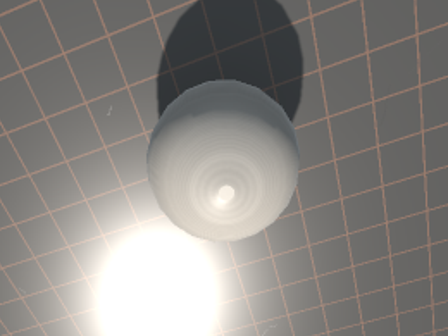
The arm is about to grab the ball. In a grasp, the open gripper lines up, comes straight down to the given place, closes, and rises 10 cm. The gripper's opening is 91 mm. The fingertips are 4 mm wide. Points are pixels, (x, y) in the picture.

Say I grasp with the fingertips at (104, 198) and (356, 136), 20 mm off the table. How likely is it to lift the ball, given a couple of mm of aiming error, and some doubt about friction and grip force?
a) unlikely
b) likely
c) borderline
b
